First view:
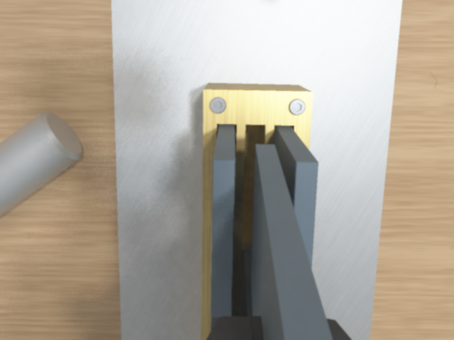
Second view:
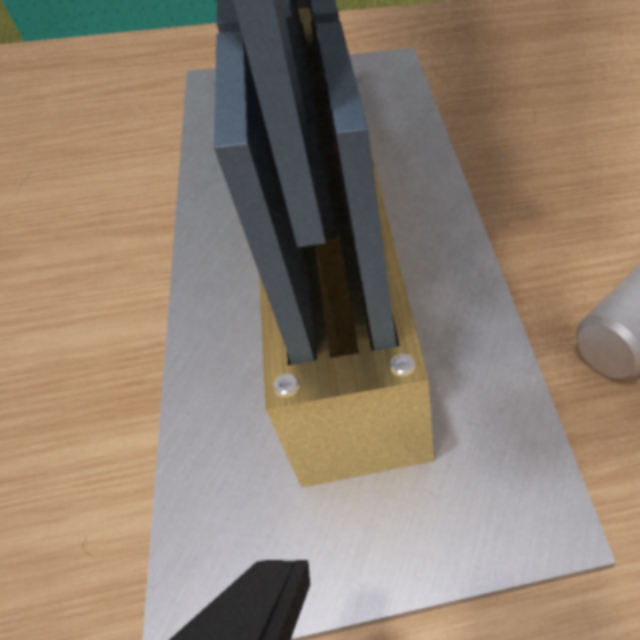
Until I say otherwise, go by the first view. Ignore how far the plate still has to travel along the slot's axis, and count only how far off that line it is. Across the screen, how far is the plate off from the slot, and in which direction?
1 mm to the right
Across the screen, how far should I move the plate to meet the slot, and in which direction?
1 mm to the left
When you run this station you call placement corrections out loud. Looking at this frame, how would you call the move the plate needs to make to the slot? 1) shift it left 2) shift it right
1
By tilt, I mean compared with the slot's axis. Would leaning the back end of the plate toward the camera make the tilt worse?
No
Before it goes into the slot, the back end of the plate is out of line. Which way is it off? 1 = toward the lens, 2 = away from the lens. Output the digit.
2
